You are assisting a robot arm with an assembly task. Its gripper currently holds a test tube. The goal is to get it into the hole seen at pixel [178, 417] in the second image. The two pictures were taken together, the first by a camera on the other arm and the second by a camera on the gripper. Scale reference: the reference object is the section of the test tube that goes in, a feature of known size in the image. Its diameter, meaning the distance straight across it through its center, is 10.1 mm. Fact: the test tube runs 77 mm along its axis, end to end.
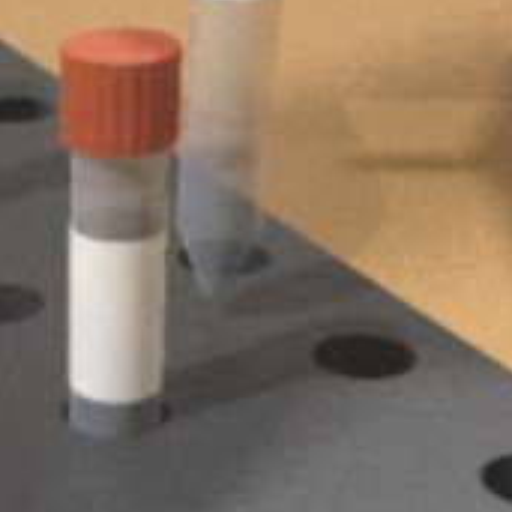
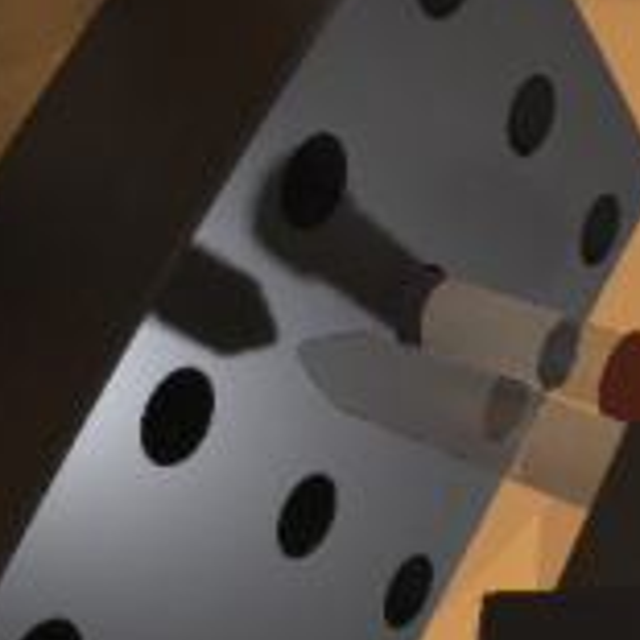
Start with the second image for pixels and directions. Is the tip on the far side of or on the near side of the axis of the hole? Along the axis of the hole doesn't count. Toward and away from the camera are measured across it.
far side

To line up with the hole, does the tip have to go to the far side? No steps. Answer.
no

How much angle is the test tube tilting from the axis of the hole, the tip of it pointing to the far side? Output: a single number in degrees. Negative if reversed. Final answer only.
3
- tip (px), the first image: (213, 293)
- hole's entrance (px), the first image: (224, 257)
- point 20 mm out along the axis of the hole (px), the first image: (230, 112)
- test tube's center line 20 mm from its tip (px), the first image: (226, 137)
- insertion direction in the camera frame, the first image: [0.03, 0.89, 0.45]
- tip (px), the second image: (302, 350)
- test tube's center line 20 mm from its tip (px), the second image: (425, 397)
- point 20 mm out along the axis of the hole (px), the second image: (304, 472)
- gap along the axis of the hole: 3.1 mm
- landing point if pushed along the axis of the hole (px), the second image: (283, 343)
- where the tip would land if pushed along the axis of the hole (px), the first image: (212, 317)

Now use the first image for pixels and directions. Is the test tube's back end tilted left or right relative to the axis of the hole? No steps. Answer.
right
